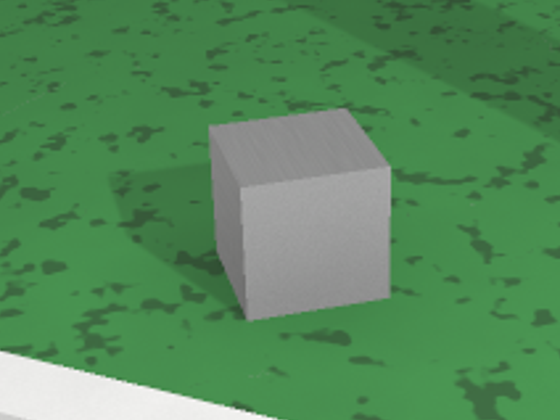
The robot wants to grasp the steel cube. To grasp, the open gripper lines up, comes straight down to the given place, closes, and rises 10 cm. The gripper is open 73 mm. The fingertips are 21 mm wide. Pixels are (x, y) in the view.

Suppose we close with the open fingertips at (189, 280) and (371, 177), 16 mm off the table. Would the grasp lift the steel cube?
Yes.
